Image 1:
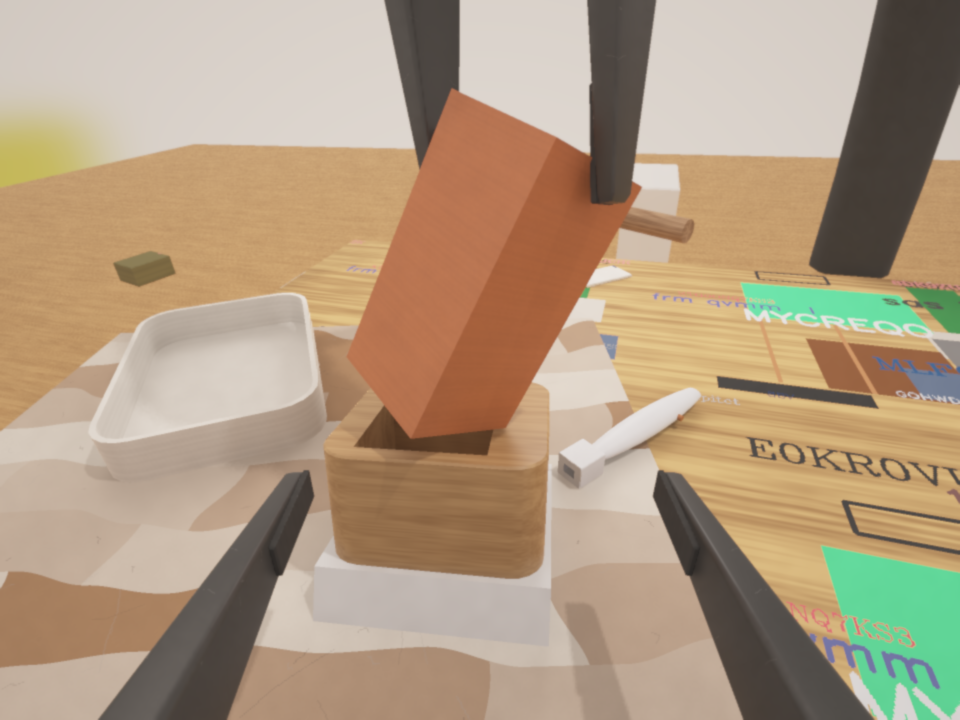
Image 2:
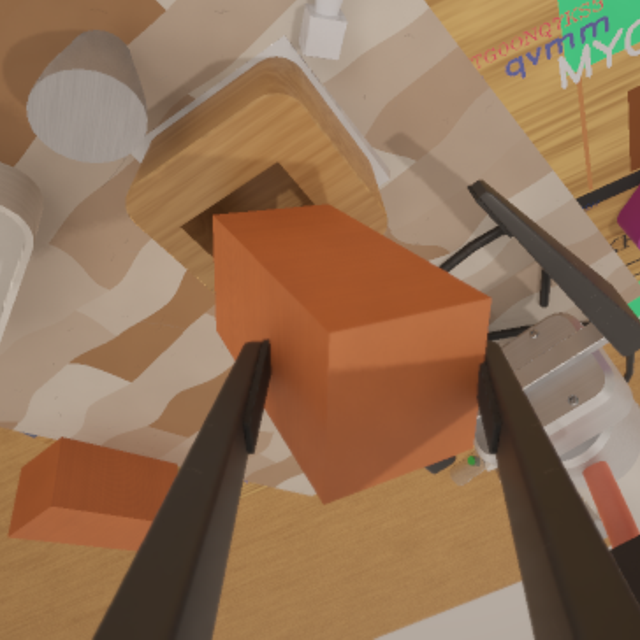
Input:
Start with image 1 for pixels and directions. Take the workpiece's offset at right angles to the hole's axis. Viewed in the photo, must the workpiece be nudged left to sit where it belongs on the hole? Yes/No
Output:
No
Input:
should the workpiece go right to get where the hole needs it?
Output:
yes
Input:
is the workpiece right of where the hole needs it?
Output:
no
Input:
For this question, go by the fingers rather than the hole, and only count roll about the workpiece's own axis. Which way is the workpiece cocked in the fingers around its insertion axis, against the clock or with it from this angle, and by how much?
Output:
With the clock, 3°
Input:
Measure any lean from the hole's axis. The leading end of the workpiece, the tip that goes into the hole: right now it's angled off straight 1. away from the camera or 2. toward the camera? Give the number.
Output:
1
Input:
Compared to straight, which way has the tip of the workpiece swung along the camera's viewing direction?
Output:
Away from the camera
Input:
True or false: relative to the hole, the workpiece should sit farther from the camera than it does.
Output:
True
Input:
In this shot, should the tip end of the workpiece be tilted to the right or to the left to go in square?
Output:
It should be tilted to the right.
